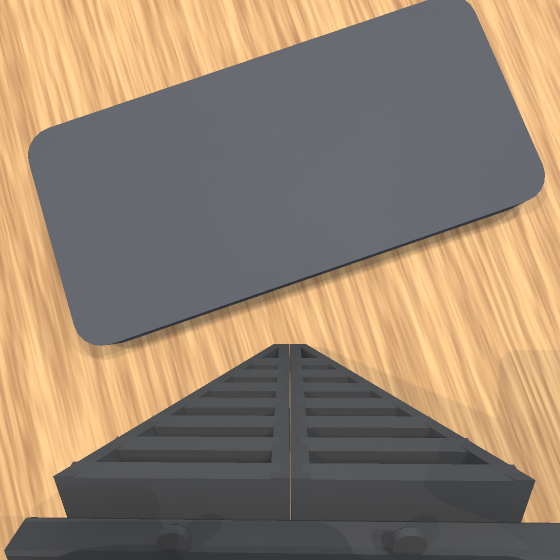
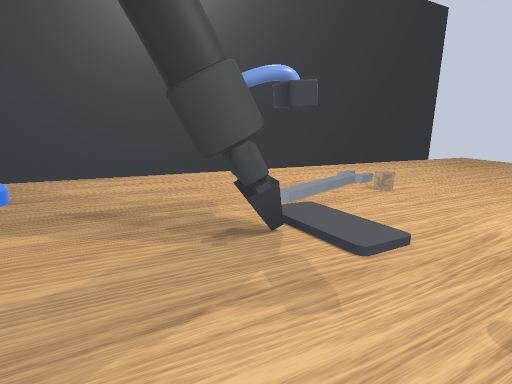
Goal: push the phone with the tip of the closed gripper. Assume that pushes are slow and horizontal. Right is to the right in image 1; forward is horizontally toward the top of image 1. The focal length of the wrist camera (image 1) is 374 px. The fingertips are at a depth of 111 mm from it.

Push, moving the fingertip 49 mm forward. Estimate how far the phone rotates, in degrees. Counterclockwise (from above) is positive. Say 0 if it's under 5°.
0

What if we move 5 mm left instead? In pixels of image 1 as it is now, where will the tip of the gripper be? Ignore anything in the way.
(271, 363)

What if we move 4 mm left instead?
(277, 363)
